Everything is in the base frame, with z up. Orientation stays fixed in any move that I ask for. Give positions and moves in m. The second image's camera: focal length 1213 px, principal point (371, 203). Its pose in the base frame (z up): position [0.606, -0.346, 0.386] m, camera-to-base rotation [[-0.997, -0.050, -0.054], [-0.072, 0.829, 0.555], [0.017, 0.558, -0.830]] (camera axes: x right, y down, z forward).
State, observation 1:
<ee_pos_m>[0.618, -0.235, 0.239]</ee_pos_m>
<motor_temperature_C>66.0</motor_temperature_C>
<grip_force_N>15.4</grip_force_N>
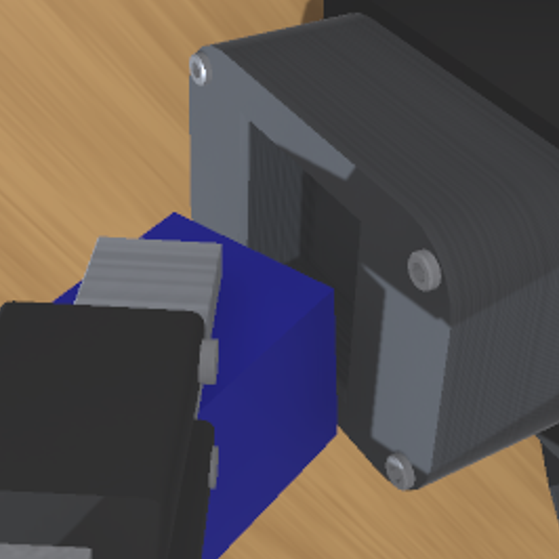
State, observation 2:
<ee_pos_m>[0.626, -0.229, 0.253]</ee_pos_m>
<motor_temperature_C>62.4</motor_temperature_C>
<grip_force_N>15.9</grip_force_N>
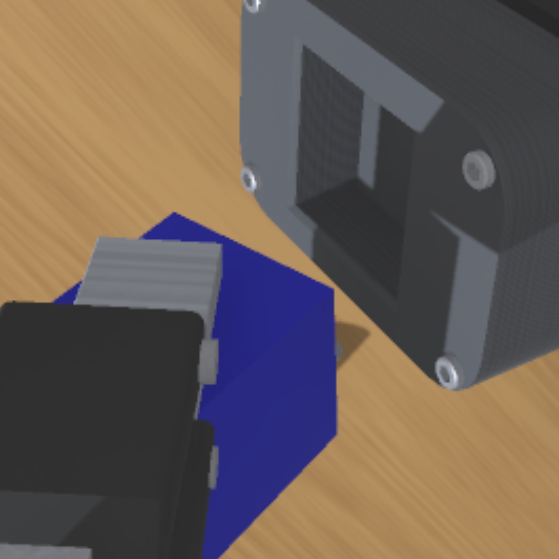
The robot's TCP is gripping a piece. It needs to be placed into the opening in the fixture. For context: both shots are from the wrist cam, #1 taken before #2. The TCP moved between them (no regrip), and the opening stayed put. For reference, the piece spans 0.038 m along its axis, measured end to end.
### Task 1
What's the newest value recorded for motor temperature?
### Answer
62.4 C
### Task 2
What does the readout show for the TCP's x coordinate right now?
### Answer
0.626 m
